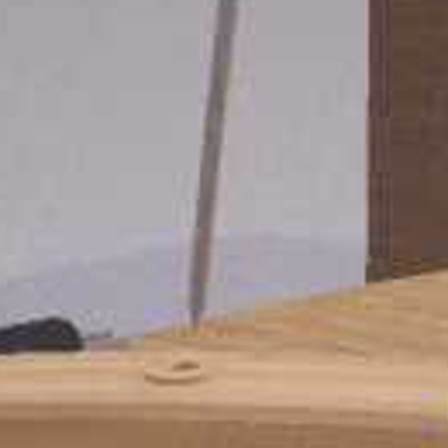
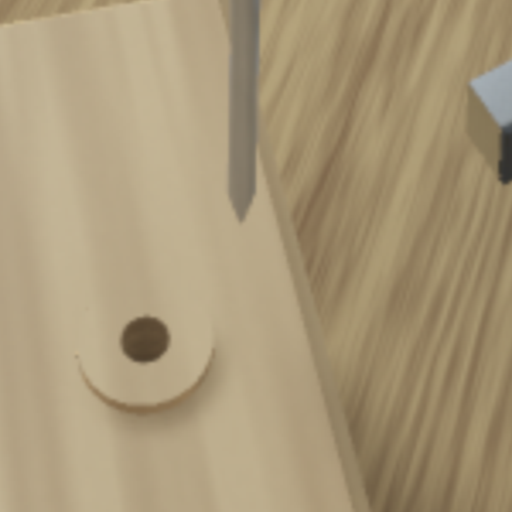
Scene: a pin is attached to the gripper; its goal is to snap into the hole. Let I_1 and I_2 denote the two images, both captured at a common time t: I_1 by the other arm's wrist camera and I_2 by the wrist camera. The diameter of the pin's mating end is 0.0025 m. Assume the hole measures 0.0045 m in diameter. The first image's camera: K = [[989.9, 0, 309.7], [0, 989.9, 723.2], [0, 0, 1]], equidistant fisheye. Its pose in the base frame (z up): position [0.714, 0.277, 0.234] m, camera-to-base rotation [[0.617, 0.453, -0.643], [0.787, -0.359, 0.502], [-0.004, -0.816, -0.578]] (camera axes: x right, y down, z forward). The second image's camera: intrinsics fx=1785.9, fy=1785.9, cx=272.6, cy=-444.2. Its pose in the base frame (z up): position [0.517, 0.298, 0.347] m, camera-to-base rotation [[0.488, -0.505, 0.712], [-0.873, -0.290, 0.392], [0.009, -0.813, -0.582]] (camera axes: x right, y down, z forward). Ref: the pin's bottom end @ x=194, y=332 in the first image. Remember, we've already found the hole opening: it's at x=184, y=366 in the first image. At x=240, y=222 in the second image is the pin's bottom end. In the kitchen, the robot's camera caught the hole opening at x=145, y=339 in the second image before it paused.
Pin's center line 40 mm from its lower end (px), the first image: x=224, y=39
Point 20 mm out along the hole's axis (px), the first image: x=178, y=234
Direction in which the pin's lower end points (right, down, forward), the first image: [-0.13, 0.77, 0.63]
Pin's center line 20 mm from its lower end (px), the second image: x=244, y=53
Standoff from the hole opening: 7.6 mm
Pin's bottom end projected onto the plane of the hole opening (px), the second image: x=241, y=270
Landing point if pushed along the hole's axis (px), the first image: x=197, y=384
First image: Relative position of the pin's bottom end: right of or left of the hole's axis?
Right
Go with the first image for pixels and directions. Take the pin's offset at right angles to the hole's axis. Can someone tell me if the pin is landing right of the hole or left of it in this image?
It's landing right of it.
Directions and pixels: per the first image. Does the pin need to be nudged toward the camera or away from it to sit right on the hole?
Away from it
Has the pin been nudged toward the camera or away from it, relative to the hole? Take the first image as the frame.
Toward it
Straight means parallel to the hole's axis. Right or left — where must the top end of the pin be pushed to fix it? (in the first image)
It must be pushed to the left.
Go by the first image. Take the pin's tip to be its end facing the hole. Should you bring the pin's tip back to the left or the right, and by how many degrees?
The right, 6.9°
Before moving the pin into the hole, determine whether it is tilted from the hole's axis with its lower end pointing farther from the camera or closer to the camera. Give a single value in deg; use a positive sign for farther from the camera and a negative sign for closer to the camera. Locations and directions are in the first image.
5.0
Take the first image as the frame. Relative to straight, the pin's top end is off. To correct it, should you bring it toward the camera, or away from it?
away
